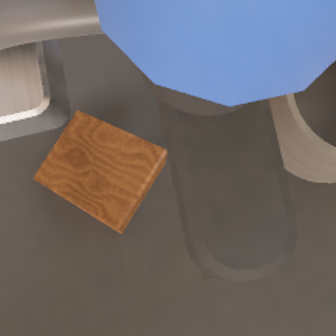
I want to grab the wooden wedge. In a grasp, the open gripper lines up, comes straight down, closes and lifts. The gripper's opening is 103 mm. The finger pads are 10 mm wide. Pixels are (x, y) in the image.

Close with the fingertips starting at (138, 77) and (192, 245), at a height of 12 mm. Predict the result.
It slips out as the fingers close.
